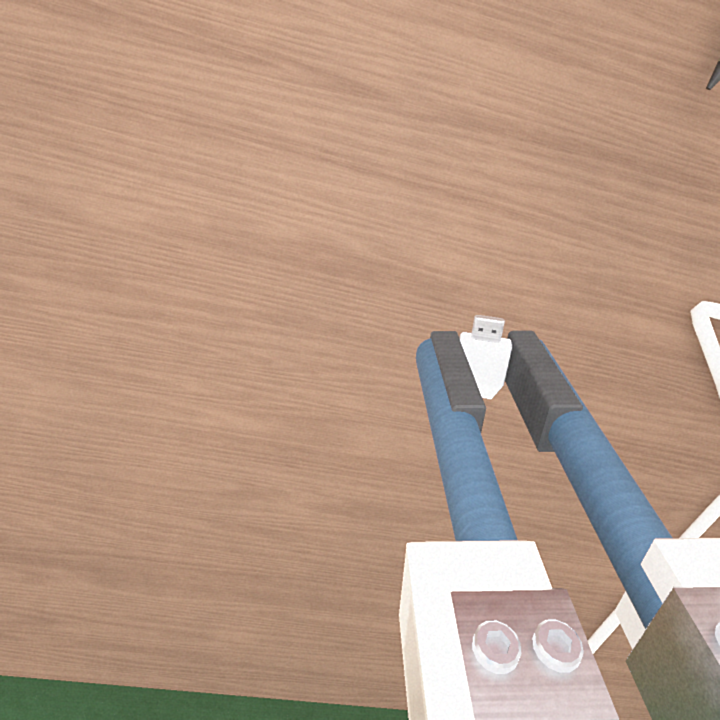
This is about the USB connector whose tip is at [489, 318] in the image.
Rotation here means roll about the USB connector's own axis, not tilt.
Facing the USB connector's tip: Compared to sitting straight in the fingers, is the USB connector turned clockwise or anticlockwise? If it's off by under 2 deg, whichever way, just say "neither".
clockwise

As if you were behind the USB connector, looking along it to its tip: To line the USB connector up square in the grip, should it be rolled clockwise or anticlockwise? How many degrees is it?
18.3 deg clockwise
